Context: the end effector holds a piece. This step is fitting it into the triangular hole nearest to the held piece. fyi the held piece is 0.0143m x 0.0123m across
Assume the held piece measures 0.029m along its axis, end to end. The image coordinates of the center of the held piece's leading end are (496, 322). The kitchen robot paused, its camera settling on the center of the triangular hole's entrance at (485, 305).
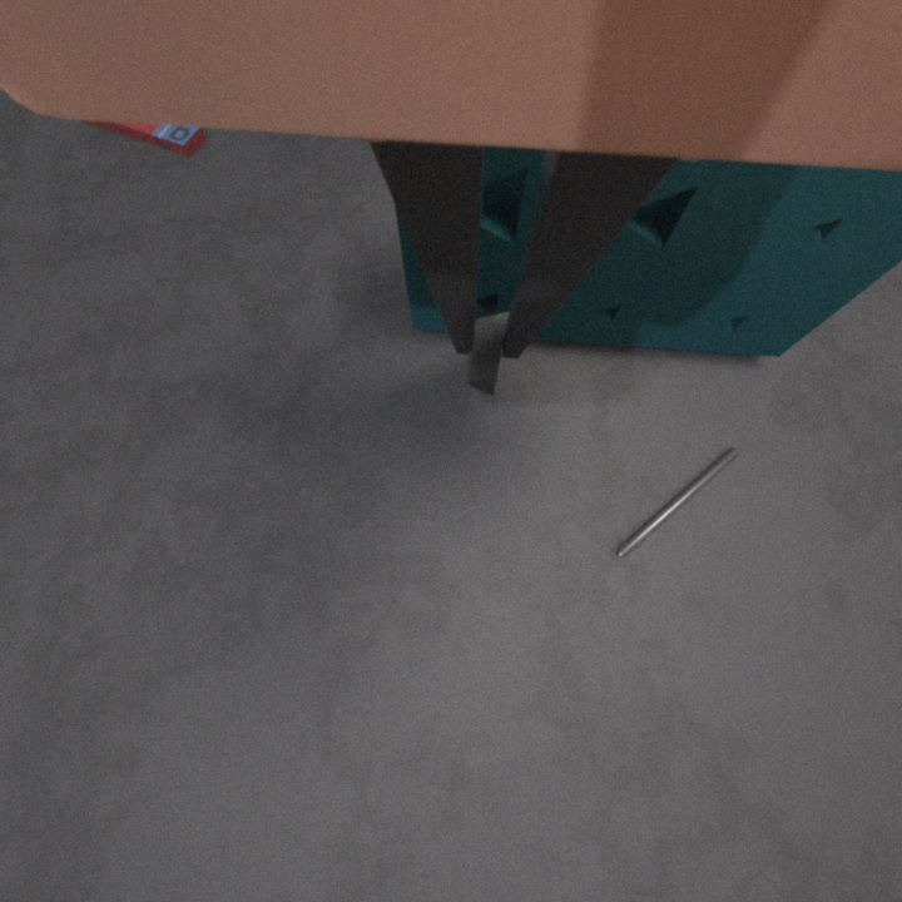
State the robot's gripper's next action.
Tilt the piece's tail end 5.7 degrees right, pivoting on its tip. Shift the piece 5 mm left. Then push it straight in.

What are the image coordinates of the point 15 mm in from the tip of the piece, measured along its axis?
(490, 353)

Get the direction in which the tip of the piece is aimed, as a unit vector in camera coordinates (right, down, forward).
[0.19, -0.92, 0.34]

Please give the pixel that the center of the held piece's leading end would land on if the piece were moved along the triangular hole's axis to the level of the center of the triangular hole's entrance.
(497, 305)

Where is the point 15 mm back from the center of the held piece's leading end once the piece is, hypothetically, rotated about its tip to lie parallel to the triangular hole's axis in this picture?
(494, 354)
